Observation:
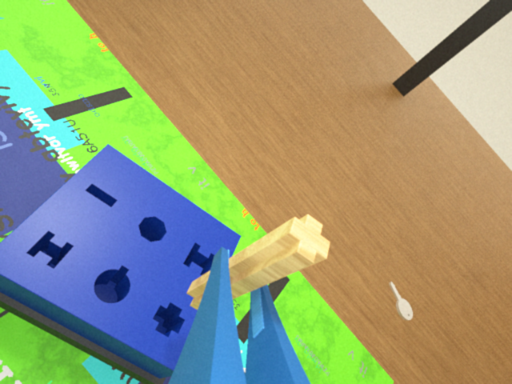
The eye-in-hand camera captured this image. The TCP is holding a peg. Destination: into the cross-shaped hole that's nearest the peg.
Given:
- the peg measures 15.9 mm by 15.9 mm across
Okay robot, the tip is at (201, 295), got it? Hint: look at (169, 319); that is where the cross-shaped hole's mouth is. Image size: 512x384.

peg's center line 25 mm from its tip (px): (223, 283)
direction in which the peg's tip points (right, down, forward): [-0.52, 0.44, 0.73]
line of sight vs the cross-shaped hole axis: 22°
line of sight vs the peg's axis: 26°
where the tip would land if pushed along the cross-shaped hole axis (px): (173, 311)
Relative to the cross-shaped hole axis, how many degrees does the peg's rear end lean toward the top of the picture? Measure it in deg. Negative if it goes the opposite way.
-1
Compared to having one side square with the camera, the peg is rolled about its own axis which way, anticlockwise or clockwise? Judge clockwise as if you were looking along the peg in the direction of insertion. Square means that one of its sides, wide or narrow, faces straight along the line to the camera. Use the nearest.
anticlockwise
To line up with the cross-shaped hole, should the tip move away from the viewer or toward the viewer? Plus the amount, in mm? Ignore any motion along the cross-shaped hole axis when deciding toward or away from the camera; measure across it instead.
toward, 4.6 mm
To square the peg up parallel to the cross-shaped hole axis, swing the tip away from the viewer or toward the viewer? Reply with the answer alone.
toward
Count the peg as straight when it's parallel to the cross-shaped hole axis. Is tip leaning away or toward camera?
away
